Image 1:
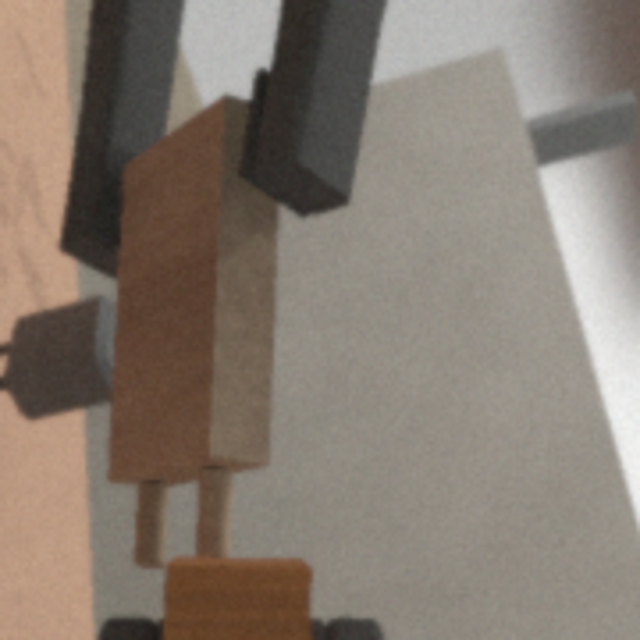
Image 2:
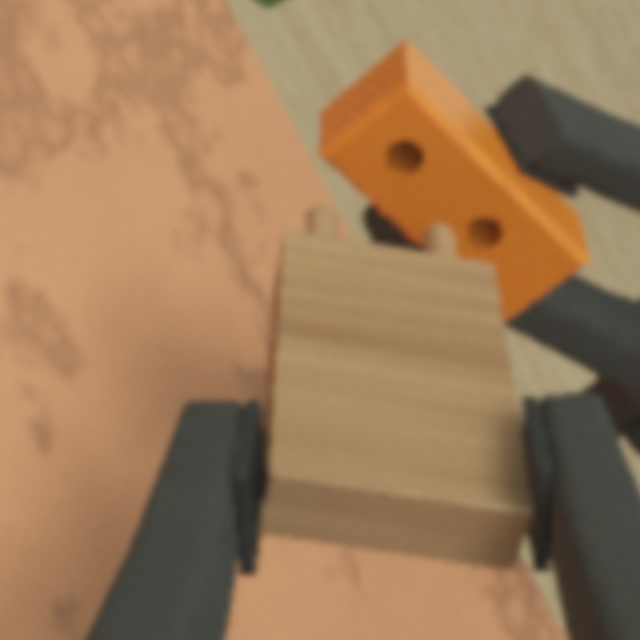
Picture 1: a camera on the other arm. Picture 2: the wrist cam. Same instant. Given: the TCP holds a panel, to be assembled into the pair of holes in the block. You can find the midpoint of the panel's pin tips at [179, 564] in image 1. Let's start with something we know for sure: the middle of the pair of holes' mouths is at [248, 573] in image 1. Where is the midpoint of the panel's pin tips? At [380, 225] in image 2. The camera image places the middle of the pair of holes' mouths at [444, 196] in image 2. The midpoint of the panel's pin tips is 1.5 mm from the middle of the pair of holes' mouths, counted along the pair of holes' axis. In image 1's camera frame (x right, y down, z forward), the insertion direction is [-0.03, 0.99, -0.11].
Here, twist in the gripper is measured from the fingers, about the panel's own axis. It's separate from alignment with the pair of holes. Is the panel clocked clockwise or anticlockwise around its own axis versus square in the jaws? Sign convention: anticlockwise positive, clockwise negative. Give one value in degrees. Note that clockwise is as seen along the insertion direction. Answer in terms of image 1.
-13
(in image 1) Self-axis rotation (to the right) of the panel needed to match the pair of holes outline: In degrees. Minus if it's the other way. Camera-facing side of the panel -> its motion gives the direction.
-35
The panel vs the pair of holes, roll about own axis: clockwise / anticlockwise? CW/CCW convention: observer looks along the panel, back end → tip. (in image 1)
anticlockwise
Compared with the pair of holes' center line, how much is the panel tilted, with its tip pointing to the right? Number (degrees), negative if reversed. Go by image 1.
-1
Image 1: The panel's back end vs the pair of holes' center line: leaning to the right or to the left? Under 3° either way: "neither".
neither
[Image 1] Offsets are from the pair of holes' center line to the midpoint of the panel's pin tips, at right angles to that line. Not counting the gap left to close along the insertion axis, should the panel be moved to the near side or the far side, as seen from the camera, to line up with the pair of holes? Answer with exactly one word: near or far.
near
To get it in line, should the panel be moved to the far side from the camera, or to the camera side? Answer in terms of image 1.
To the camera side, 4.3 mm.
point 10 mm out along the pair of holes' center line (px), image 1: [249, 508]
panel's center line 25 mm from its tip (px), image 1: [186, 406]
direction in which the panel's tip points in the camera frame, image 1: [-0.05, 0.99, -0.11]
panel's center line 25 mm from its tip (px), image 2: [384, 314]
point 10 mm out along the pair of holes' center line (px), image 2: [448, 229]
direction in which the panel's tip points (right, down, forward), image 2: [0.00, -0.55, 0.83]
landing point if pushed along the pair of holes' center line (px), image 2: [380, 221]
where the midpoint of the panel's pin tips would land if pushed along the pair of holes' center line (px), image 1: [179, 573]
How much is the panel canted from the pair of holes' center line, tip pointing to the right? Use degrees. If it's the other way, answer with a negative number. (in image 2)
-1
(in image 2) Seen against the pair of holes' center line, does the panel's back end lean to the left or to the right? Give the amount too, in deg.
right, 1°
